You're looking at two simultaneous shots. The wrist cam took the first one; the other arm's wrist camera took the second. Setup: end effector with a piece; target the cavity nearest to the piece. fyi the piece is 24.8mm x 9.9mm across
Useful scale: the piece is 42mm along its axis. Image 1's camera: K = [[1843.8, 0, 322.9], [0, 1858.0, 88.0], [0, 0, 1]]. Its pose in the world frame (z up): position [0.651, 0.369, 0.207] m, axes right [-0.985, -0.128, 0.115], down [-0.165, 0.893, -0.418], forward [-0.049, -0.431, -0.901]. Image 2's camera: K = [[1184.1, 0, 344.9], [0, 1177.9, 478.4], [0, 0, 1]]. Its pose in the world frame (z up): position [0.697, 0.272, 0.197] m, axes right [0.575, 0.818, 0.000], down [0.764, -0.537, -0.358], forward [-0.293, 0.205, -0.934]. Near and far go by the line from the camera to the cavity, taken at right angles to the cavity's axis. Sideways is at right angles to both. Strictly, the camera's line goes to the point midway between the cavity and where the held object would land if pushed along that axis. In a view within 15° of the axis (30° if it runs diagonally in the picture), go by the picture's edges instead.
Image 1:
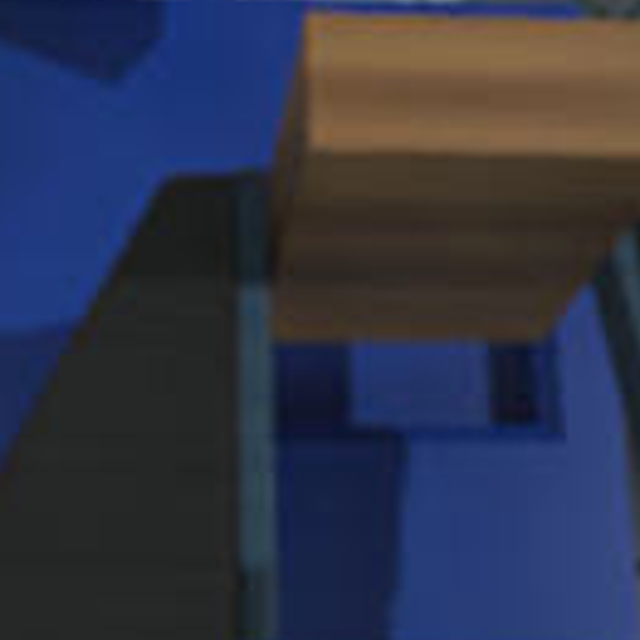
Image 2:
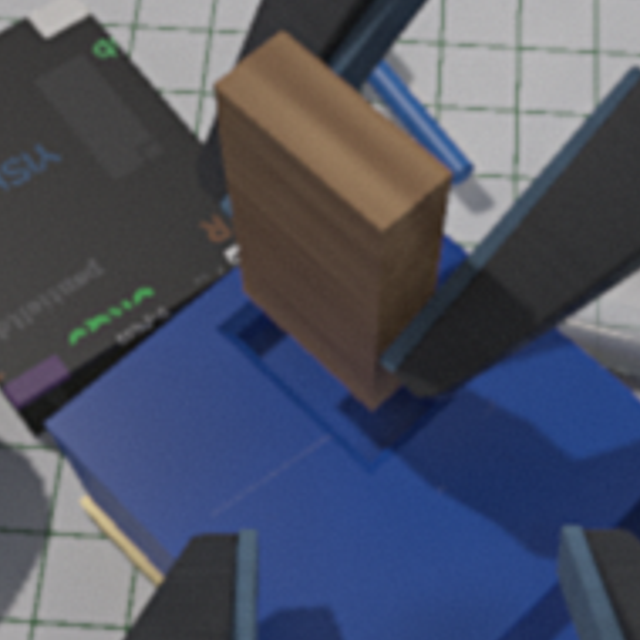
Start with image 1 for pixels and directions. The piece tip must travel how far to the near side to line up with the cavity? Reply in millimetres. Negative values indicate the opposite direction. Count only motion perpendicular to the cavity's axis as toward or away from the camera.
0.7
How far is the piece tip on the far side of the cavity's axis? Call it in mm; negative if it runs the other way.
0.7
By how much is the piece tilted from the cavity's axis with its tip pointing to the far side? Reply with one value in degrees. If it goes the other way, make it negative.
0
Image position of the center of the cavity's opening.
(387, 347)
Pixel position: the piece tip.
(397, 286)
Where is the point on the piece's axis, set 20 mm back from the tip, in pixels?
(436, 204)
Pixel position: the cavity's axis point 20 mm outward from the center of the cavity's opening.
(422, 277)
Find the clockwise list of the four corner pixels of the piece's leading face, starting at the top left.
(254, 230), (532, 234), (541, 343), (255, 341)
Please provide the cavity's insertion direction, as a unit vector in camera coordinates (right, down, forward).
[-0.11, 0.42, 0.90]
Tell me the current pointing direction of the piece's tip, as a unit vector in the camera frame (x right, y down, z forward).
[-0.12, 0.41, 0.90]
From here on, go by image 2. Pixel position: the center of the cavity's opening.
(335, 361)
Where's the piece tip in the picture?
(333, 327)
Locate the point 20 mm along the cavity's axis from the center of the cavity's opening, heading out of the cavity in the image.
(334, 292)
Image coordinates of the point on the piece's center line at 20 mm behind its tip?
(332, 246)
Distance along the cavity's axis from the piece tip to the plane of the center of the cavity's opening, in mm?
13.6 mm
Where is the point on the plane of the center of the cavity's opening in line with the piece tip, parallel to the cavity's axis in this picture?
(334, 372)
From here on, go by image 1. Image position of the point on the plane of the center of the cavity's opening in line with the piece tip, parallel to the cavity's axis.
(375, 334)
